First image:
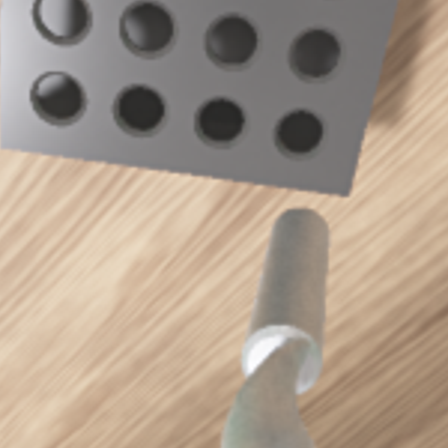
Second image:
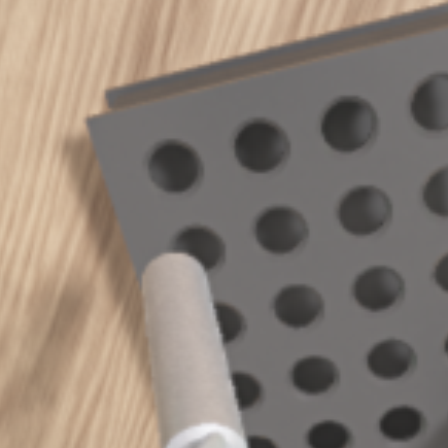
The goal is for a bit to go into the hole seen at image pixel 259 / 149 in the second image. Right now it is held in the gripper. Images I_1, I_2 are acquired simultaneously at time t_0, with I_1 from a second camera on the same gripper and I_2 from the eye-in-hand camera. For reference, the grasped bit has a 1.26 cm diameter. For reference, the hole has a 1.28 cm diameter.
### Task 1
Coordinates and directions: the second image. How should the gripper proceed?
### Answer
Swing the bit's back end 9.6° left and 3.0° toward the camera, pivoting on its leading end. Move the bit 15.2 mm right and 9.4 mm toward the camera. Then push it straight in.
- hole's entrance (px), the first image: [221, 123]
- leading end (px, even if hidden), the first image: [300, 233]
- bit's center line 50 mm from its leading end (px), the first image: [284, 341]
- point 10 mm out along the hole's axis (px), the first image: [221, 136]
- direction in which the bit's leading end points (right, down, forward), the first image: [0.12, -0.42, 0.90]
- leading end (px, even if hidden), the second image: [173, 280]
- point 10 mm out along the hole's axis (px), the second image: [258, 161]
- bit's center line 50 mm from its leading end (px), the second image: [200, 432]
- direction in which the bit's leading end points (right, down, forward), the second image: [-0.16, -0.60, 0.78]
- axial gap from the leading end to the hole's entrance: 66.4 mm
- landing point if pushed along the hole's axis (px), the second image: [195, 178]
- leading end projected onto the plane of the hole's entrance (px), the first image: [285, 121]
